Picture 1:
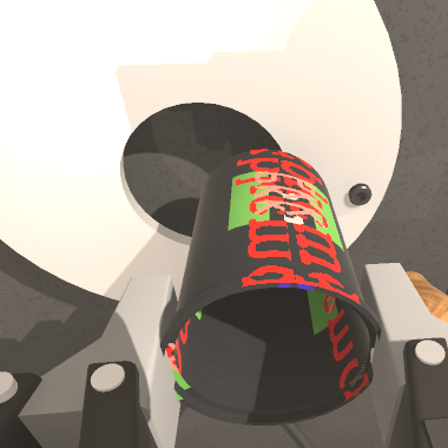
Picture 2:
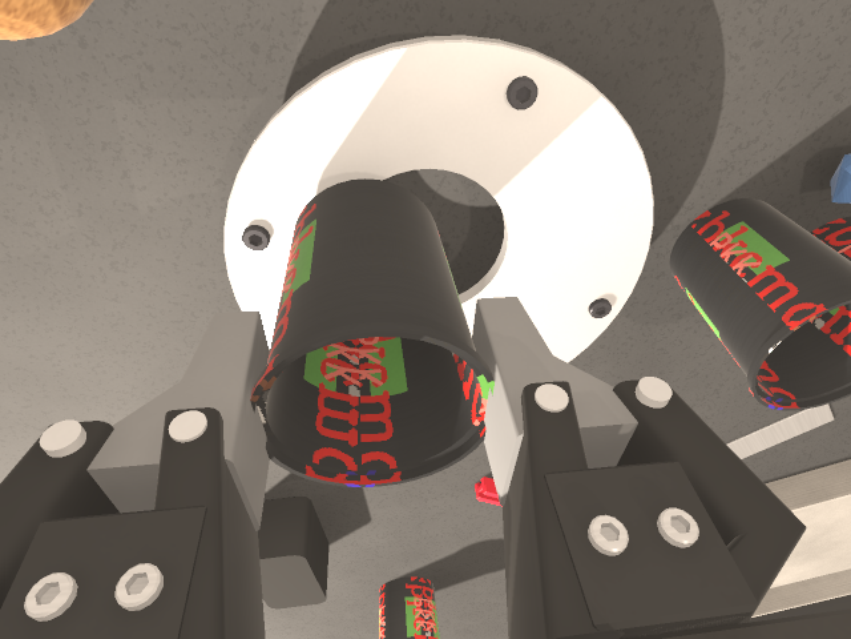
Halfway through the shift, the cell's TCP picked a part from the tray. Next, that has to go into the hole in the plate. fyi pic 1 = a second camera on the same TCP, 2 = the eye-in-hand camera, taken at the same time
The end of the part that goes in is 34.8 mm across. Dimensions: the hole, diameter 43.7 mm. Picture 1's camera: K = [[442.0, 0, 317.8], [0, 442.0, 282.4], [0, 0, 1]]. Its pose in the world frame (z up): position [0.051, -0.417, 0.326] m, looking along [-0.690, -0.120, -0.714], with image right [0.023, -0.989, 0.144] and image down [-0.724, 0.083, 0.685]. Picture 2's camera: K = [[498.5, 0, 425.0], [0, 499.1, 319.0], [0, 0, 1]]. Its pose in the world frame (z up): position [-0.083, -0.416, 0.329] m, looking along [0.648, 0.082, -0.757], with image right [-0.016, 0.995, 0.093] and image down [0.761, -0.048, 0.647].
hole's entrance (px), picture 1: (208, 184)
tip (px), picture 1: (266, 210)
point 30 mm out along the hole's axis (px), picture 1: (203, 256)
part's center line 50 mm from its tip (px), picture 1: (274, 356)
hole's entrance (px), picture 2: (425, 249)
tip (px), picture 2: (367, 245)
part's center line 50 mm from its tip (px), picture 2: (376, 411)
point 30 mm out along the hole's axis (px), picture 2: (438, 324)
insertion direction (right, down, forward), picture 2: [-0.09, -0.65, 0.76]
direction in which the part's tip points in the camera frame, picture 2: [-0.12, -0.67, 0.74]
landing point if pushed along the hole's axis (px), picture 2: (367, 233)
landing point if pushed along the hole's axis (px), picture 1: (264, 198)
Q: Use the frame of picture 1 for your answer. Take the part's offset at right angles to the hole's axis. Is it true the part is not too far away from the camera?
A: No
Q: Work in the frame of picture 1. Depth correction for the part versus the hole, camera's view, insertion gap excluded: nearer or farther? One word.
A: nearer
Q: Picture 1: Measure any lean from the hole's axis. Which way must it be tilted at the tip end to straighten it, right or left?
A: left
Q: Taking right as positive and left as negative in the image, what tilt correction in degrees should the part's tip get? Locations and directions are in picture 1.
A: -2°
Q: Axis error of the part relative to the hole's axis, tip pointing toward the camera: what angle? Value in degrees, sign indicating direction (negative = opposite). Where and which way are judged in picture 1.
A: -1
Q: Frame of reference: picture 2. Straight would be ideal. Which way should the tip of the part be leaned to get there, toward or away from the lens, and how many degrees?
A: Away from the lens, 2°
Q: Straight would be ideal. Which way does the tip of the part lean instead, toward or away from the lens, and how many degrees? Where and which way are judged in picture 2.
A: Toward the lens, 2°
